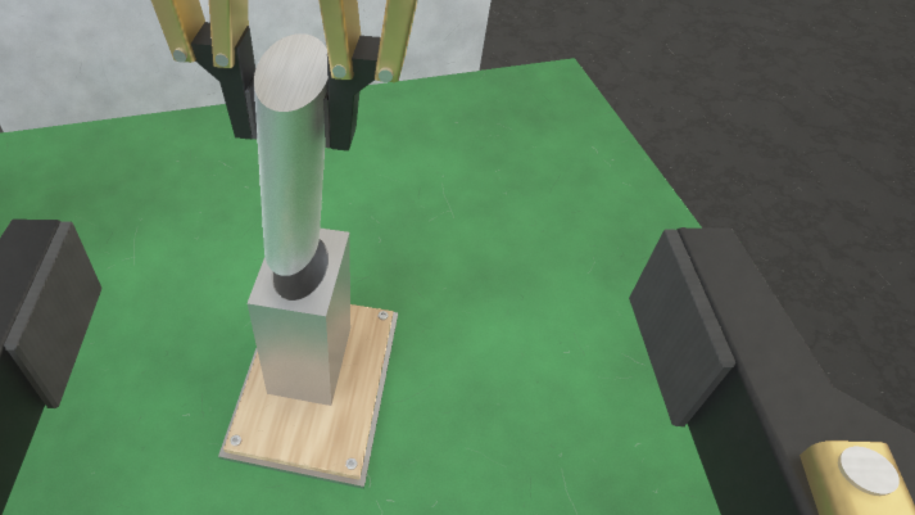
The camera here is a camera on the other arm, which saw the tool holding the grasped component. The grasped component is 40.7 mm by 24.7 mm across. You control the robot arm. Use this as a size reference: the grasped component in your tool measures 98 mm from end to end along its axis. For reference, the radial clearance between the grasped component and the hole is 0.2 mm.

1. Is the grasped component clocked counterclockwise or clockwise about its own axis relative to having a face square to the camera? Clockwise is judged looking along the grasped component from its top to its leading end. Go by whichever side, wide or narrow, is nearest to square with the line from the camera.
clockwise
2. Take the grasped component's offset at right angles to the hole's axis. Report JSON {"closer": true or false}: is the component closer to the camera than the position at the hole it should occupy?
{"closer": false}
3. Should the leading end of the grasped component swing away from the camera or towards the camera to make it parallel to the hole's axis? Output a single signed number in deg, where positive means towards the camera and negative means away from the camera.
+7
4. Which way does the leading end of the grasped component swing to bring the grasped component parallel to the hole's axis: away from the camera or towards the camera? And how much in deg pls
towards, 7°
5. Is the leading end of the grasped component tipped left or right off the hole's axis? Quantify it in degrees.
left, 4°
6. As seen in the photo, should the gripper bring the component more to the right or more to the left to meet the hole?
It should bring it more to the right.
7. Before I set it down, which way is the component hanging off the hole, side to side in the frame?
Left
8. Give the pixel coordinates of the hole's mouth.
[300, 266]
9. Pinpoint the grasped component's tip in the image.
[292, 240]
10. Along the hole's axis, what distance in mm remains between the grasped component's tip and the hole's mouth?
13.7 mm
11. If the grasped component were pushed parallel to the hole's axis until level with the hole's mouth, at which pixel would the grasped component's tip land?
[294, 259]
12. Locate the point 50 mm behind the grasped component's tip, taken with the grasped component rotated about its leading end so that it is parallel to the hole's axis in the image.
[282, 156]
